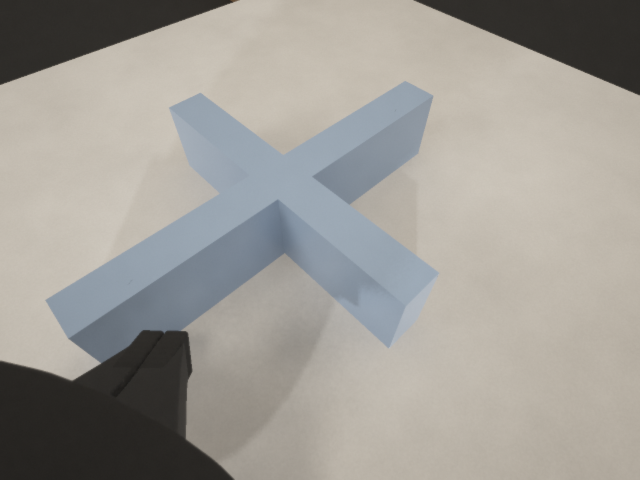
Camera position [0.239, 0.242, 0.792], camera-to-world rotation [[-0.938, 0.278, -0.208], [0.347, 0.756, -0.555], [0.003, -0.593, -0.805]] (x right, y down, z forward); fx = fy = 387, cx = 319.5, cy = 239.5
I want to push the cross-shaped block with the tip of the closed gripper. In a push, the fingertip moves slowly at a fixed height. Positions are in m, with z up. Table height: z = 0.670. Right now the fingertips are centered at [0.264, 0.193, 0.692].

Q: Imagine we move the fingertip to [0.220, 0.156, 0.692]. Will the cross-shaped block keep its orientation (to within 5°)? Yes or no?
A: Yes
